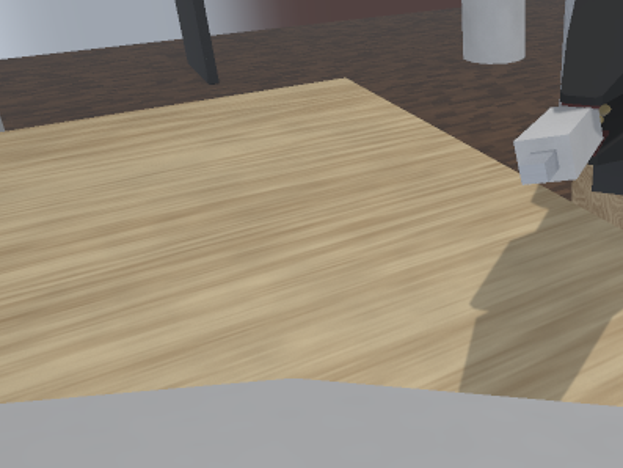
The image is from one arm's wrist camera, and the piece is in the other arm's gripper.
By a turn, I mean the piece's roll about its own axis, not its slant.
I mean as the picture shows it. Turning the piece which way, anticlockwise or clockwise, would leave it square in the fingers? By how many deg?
clockwise, 14 degrees
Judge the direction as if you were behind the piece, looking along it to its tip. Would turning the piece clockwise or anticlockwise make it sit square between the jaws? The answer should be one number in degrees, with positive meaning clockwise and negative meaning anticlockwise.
-14
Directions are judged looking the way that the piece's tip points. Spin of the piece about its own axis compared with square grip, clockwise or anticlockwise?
clockwise
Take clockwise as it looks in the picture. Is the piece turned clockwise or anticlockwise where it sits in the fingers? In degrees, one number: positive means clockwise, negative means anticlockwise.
-14
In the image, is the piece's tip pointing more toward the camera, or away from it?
toward
